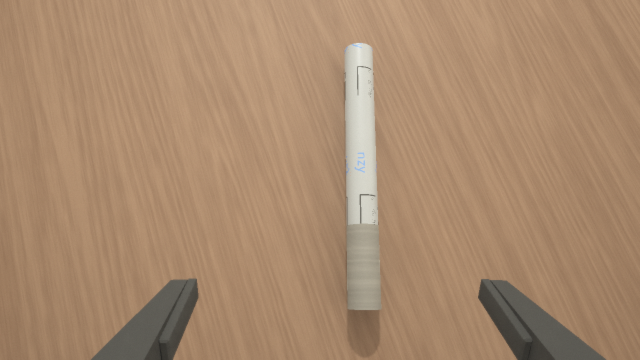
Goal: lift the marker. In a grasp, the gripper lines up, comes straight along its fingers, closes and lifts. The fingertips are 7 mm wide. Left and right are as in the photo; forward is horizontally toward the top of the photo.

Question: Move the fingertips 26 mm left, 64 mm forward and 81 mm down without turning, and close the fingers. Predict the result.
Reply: A finger hits the marker on the way in.
